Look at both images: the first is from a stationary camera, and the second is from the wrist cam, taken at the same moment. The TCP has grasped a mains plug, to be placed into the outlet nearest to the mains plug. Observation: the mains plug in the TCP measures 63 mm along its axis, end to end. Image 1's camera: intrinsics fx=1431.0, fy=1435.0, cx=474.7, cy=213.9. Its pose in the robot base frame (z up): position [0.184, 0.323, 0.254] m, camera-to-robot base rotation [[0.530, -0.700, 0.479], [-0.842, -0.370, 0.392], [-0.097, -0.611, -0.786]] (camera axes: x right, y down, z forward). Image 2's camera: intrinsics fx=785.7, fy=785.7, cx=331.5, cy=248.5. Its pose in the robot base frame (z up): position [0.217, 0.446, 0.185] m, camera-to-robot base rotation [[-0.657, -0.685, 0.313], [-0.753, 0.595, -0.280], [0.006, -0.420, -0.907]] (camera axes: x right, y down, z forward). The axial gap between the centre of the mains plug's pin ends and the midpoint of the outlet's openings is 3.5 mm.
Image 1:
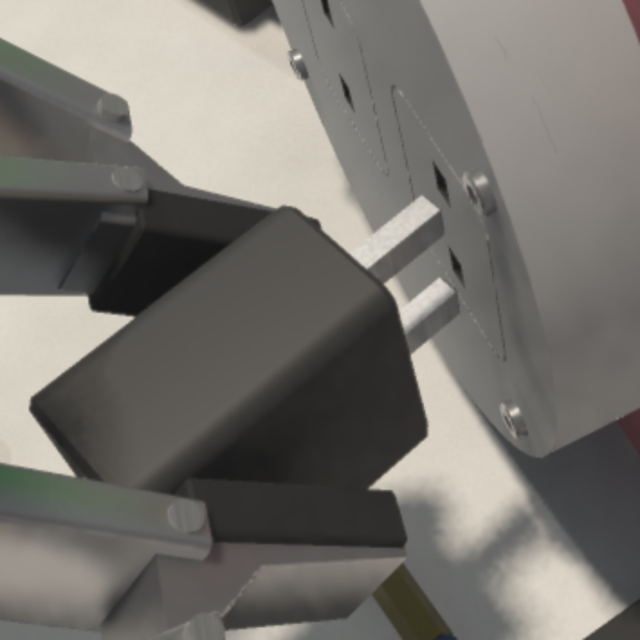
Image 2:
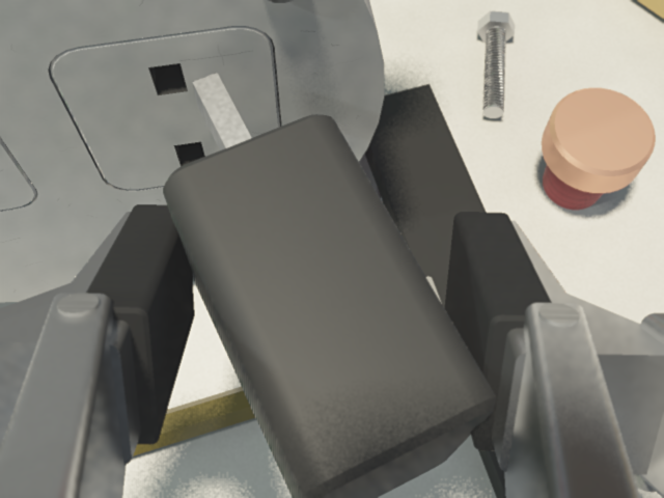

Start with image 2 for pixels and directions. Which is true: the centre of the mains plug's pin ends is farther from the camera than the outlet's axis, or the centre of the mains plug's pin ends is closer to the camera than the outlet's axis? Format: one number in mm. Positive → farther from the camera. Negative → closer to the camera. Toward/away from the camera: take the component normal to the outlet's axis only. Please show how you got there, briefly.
Image 2: tip at (214, 127), outlet at (180, 119)
Image 1: tip at (444, 255), outlet at (449, 227)
Let g be the gap along the axis, d the offset away from image 2's camera, and s the offset to the right in image 2
s ≈ 5.4 mm
In image 2 it looks 1.7 mm out along the axis: 0.82 g + 0.58 d - 0.01 s = 1.7
In image 1 it looks 3.6 mm across the axis (down is positive): 0.53 d + 0.85 s = 3.6
Solving: g = 3.5 mm, d = -1.9 mm
Answer: -1.9
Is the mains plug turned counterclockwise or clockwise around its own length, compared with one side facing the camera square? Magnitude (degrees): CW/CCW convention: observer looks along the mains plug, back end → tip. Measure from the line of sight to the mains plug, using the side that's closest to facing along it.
Clockwise, 9°
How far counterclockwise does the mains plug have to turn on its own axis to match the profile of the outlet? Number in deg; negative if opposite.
1
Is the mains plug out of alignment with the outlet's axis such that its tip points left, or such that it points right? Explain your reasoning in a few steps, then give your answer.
Tip at (214, 127)
50 mm back along its center line: (349, 394)
If it were straight, that would be at (254, 423)
The difference has a component of 98.6 px right
At about 7.05 px/mm, that's 98.6 / 7.05 = 14.0 mm
Its back end leans asin(14.0 / 50) = 16° that way, so its tip points left
Answer: Left
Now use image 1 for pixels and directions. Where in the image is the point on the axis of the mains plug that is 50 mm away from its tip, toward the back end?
(190, 464)
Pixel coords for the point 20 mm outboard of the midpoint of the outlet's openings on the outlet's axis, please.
(336, 280)
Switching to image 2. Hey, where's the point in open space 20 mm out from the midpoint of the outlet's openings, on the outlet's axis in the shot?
(192, 223)
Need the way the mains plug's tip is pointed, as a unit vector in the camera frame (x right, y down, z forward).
[-0.44, -0.82, 0.36]
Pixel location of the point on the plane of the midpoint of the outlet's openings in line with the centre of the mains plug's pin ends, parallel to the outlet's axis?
(211, 110)
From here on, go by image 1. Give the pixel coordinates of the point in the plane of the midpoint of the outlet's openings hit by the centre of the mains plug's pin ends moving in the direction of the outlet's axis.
(463, 245)
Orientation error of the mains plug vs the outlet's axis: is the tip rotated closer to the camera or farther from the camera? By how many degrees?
Farther, 9°
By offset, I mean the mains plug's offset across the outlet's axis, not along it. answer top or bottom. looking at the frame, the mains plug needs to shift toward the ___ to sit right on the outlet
top
